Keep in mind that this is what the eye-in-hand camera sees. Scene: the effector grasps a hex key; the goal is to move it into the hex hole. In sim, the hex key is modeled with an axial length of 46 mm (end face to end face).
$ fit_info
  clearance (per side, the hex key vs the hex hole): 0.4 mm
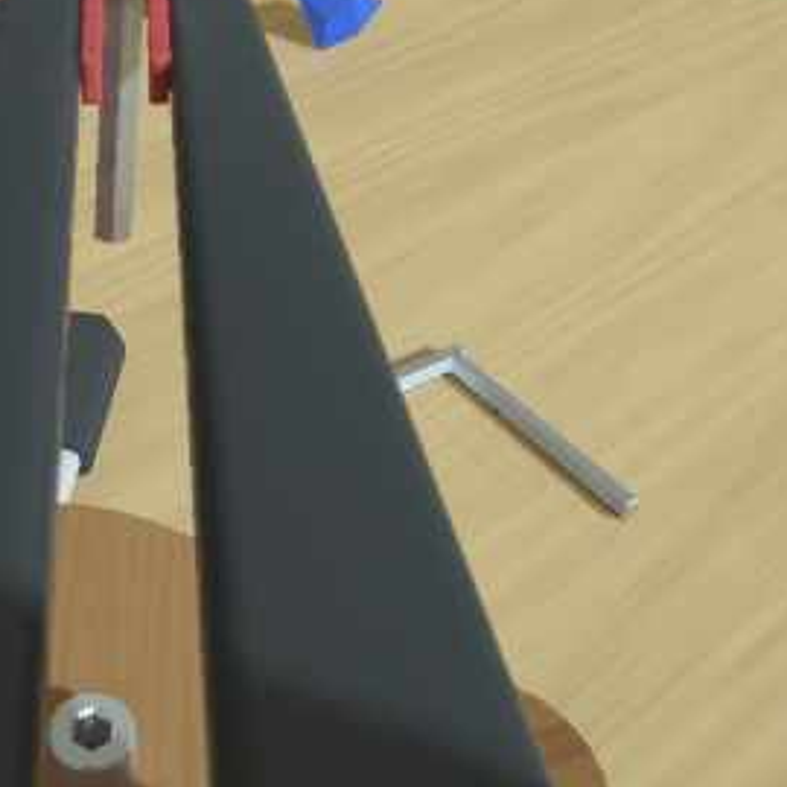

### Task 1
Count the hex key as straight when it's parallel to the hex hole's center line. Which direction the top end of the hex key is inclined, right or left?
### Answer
It is inclined to the right.
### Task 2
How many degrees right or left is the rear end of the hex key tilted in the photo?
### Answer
3° right.
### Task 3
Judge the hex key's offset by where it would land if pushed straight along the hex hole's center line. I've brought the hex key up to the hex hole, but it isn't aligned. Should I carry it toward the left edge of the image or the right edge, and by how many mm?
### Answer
The left edge, 3.1 mm
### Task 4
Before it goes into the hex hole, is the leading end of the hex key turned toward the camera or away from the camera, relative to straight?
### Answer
toward
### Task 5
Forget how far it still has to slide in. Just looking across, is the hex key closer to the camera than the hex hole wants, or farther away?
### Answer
farther away
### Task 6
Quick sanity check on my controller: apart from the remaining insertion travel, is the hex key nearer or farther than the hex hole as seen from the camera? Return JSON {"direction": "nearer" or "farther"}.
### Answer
{"direction": "farther"}
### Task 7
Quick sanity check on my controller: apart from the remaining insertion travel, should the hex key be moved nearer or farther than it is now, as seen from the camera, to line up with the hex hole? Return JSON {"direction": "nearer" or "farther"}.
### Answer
{"direction": "nearer"}
